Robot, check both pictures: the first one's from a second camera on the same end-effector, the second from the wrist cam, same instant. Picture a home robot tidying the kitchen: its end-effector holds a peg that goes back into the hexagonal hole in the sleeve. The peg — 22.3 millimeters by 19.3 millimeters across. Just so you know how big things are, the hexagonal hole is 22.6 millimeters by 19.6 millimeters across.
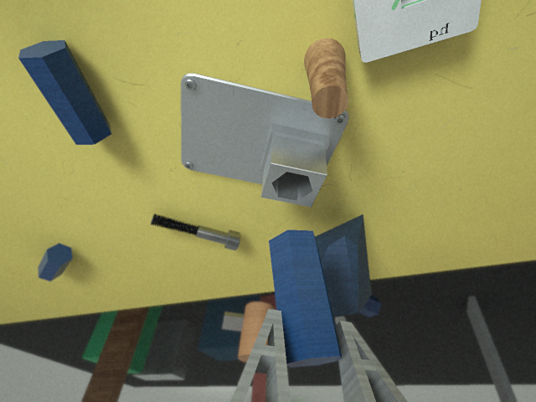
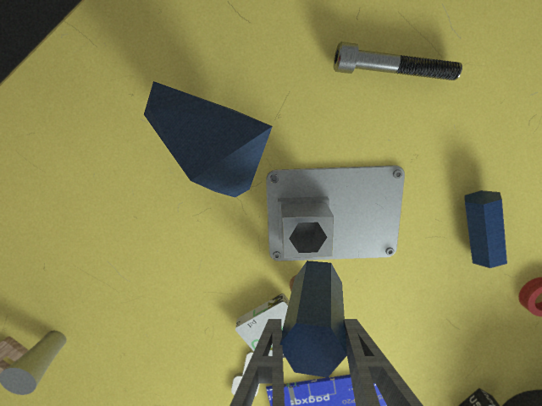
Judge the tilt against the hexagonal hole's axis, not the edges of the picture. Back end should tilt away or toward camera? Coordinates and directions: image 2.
away

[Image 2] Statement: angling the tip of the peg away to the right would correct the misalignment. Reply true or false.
false

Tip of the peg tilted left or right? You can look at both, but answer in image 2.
Right

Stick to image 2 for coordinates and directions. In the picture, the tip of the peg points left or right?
right

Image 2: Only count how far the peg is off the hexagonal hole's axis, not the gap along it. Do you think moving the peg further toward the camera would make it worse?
No

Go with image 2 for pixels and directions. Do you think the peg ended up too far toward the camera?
No

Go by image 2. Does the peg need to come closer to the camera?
Yes.
